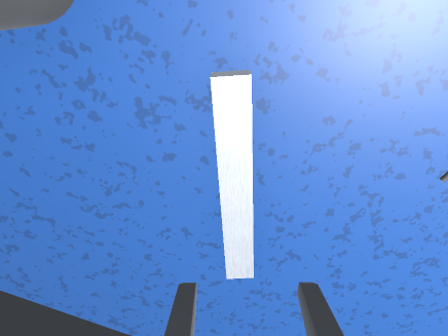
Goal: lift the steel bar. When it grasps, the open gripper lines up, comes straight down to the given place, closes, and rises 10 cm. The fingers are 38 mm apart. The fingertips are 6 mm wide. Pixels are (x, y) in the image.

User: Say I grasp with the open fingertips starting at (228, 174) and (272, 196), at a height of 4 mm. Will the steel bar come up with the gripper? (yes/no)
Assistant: no
